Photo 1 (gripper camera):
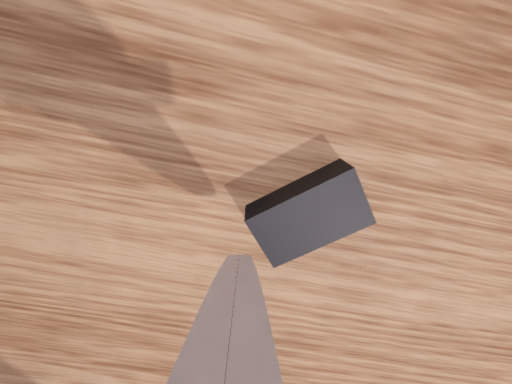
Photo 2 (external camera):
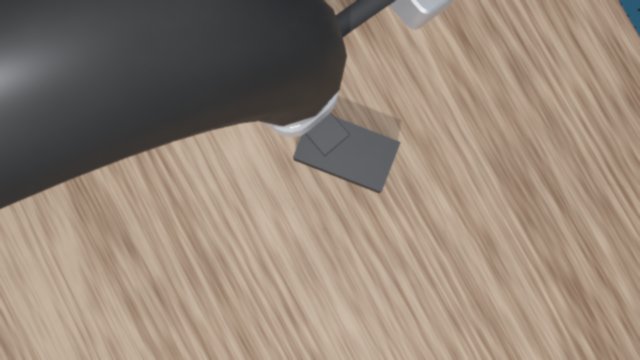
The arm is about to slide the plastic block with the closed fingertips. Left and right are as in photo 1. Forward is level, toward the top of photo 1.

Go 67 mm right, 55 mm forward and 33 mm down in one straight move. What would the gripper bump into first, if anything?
The plastic block
